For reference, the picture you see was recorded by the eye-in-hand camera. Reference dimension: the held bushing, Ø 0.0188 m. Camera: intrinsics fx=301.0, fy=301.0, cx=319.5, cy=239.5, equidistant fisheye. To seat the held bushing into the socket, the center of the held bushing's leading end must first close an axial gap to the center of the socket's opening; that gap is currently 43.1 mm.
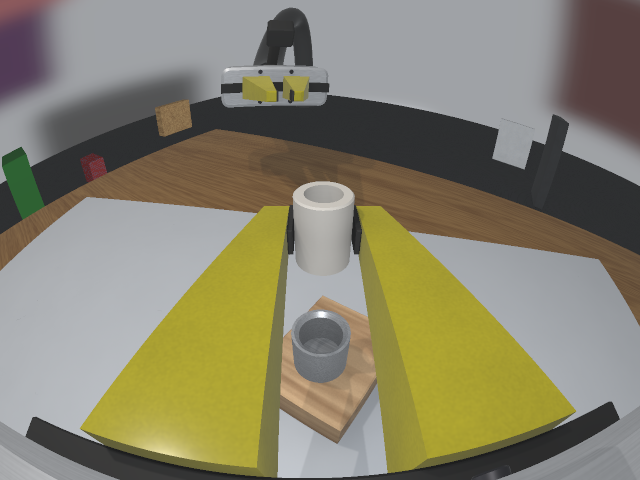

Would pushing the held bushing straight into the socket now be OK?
Yes. It's lined up and straight, so push it straight in.
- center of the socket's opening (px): (321, 331)
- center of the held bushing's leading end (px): (322, 257)
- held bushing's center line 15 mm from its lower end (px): (323, 221)
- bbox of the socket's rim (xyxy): [298, 314, 343, 350]
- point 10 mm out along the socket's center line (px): (321, 317)
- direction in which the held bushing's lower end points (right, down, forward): [-0.01, 0.81, 0.59]
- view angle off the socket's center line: 37°
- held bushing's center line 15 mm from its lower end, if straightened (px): (323, 221)
